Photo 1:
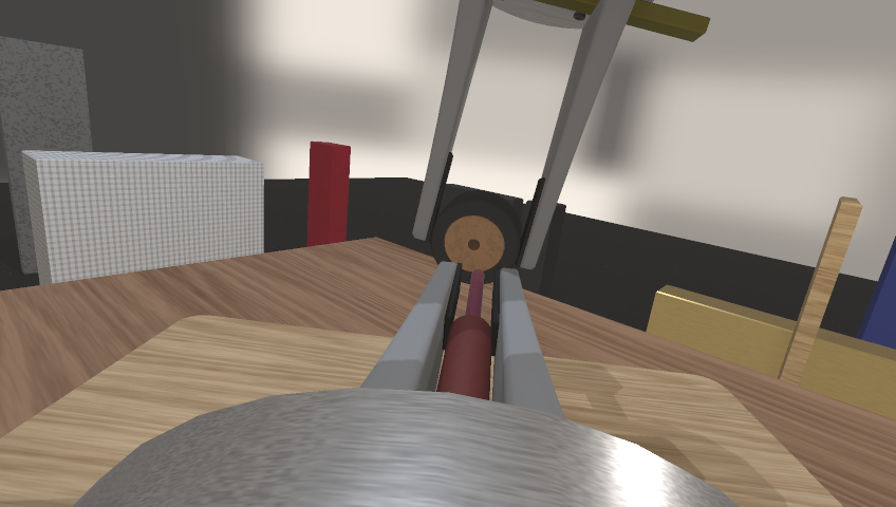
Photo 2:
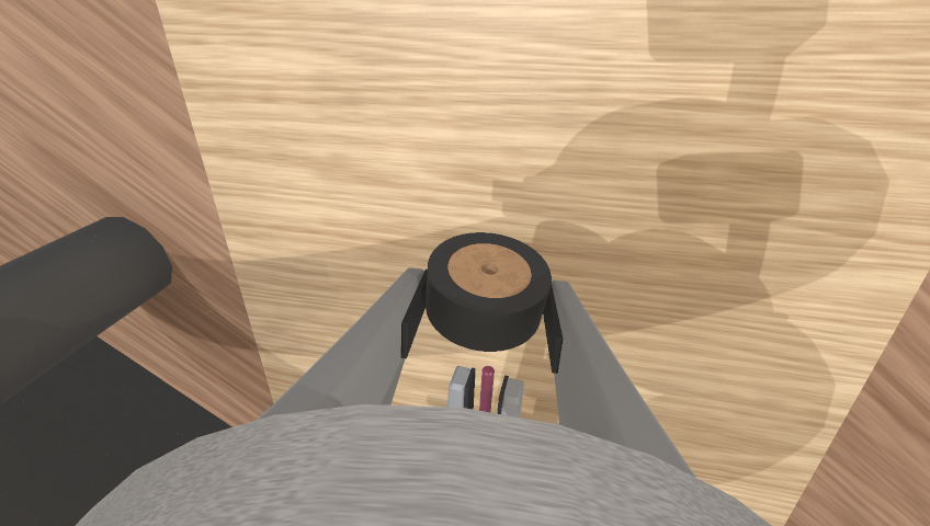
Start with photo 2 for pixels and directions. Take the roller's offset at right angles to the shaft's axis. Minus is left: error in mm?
-3.1 mm
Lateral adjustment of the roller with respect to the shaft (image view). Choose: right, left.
Right
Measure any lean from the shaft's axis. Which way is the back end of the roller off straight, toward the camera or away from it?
Toward the camera, by 2°.
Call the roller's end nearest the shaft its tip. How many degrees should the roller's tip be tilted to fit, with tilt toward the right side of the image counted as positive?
4°
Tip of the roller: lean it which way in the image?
Right
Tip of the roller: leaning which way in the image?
Left
